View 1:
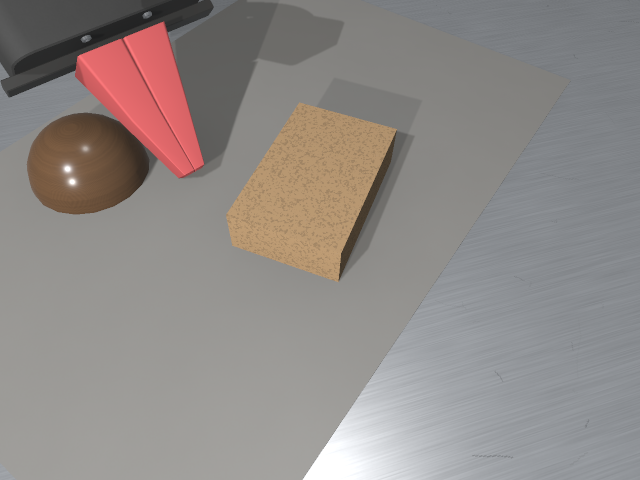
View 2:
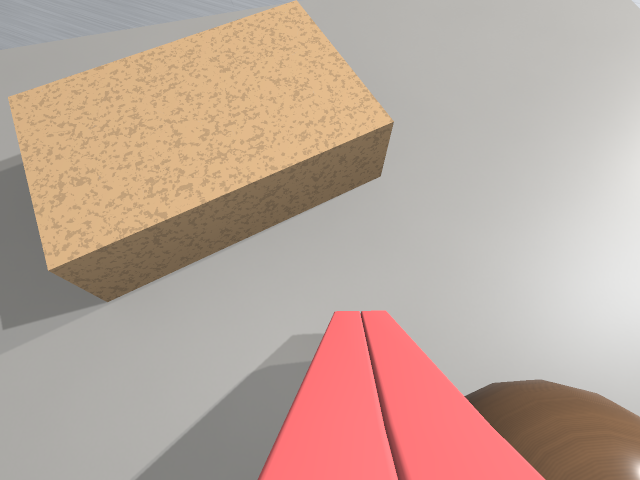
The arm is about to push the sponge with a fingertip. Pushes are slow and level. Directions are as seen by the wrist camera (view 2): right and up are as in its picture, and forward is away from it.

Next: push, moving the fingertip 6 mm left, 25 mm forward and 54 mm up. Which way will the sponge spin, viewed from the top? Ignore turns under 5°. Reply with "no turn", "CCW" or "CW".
CCW

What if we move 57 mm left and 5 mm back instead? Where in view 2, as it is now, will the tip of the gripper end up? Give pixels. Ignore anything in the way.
[135, 338]
